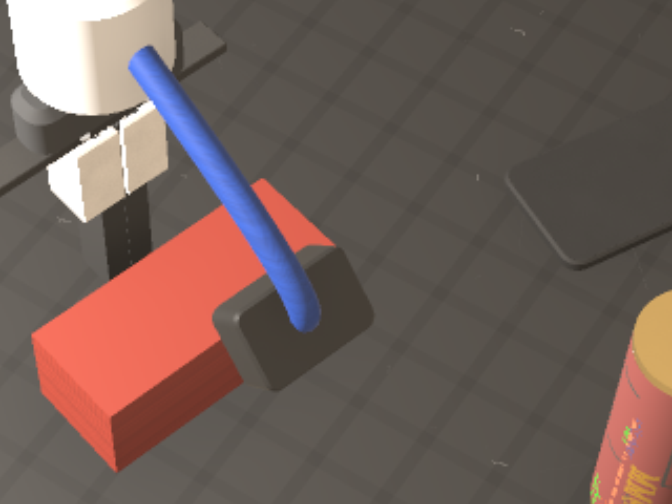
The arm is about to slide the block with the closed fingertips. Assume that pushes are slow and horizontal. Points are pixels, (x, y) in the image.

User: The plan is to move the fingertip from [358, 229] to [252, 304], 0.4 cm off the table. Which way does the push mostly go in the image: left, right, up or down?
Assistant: left

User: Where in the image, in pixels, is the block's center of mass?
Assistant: [190, 323]

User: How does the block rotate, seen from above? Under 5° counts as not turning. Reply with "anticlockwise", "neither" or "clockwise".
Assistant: neither
